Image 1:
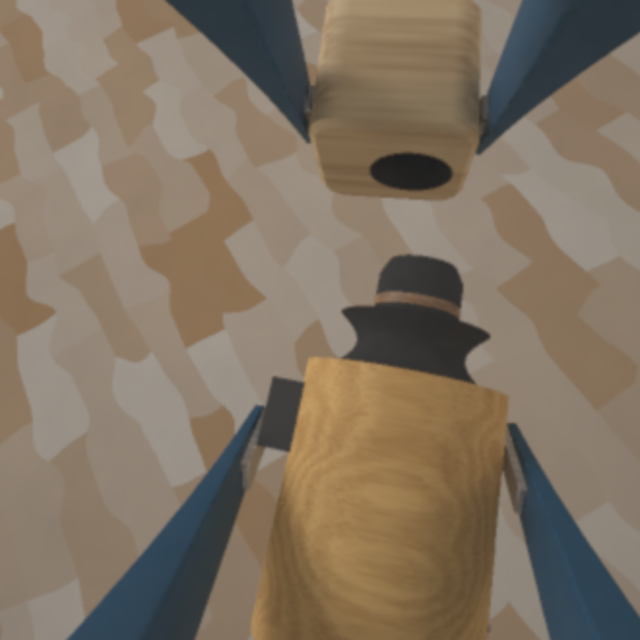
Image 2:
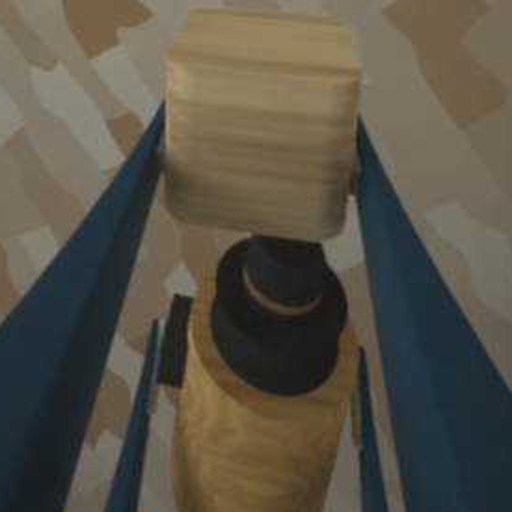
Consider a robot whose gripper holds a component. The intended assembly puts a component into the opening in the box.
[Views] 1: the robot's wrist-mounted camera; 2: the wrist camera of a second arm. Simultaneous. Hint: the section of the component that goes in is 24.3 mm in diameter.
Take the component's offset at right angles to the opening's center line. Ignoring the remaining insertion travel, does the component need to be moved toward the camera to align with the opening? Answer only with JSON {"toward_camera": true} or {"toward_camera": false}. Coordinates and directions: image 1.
{"toward_camera": true}
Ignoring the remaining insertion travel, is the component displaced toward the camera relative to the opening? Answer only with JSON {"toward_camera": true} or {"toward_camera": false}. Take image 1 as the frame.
{"toward_camera": false}
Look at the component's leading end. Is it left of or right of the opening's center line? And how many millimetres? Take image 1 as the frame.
right, 5.5 mm
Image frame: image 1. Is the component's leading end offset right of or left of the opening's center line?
right
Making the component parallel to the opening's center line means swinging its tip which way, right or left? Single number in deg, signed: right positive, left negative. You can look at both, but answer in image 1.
-5.2
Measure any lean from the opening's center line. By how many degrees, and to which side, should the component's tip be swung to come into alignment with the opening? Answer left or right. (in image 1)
5.2 degrees, left
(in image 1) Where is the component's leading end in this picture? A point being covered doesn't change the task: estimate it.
x=423, y=266
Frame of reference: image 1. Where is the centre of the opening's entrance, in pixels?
x=410, y=173
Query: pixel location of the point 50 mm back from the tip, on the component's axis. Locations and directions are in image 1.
x=395, y=446
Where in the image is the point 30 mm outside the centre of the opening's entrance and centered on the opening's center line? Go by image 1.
x=403, y=270
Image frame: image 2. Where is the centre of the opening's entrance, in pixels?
x=276, y=174
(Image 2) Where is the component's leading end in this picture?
x=290, y=240
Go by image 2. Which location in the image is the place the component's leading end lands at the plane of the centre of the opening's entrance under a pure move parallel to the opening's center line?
x=296, y=164
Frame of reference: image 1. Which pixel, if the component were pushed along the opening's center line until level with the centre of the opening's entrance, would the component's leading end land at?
x=428, y=182
